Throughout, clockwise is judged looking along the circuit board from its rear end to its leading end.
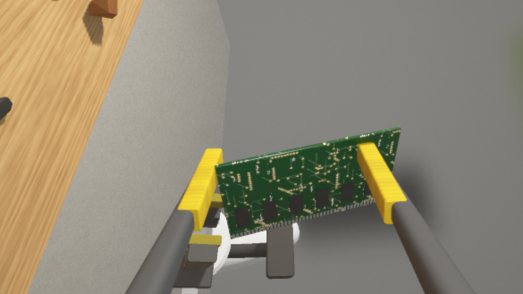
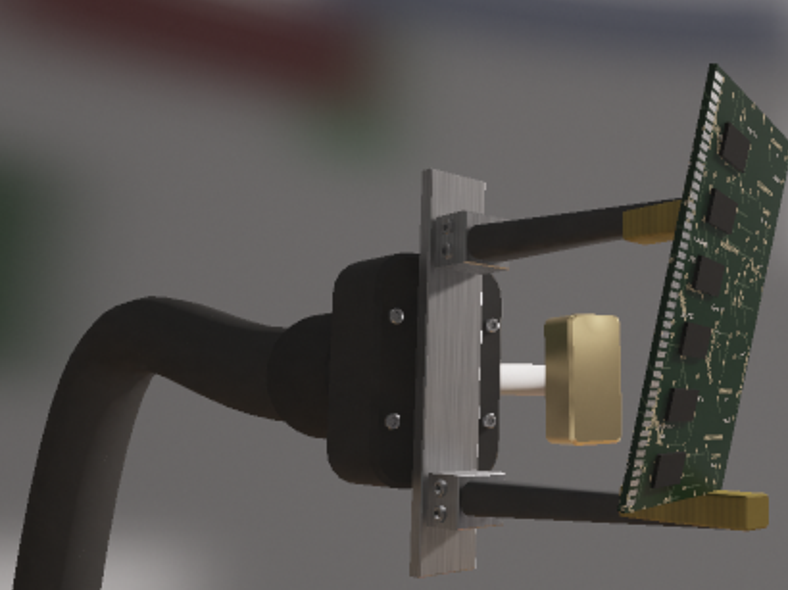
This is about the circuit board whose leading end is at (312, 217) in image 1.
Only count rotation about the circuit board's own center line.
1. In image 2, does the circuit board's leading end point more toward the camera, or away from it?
toward
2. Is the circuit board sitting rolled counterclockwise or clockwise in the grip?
counterclockwise
